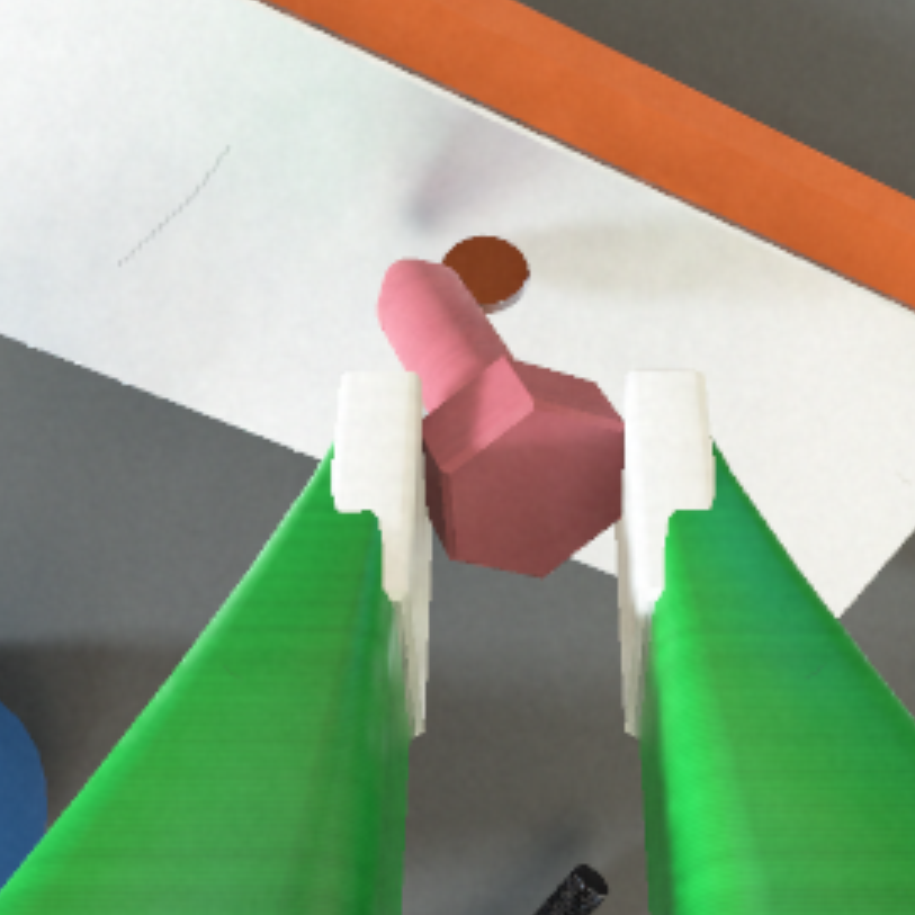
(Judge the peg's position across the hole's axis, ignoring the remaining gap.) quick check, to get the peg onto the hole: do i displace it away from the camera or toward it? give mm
away from the camera, 1.6 mm
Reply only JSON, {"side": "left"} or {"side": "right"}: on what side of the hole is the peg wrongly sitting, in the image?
{"side": "left"}
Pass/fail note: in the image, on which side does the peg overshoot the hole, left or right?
Left
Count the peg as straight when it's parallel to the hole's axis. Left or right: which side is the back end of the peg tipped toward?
Right
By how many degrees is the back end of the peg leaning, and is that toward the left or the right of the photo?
18.6°, toward the right.
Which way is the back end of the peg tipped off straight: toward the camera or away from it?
The back end is tipped toward the camera.
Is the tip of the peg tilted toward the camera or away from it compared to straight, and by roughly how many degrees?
Away from the camera, 4.8°
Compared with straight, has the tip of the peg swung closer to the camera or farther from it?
farther
